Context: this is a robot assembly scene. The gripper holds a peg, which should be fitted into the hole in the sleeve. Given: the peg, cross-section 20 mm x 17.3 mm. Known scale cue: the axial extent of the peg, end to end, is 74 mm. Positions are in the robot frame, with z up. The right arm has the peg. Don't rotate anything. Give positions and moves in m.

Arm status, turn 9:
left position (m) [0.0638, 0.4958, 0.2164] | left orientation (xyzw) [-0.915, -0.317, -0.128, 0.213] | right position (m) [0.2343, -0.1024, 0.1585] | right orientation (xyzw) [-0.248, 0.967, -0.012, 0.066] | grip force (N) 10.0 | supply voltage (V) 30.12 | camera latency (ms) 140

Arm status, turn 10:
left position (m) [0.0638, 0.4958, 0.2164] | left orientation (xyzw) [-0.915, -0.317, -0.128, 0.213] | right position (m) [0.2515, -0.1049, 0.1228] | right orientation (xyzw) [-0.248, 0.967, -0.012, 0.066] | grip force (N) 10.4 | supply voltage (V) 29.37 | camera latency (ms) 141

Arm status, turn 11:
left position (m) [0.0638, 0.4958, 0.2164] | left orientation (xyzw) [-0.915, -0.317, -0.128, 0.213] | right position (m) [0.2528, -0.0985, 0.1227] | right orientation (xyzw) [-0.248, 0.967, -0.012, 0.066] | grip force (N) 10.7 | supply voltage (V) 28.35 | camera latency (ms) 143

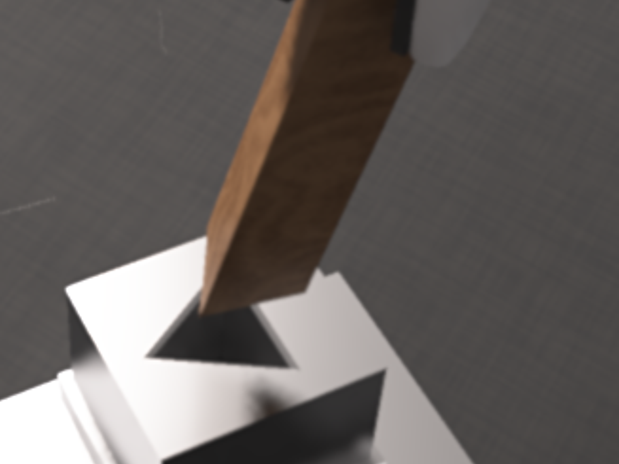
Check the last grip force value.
10.7 N
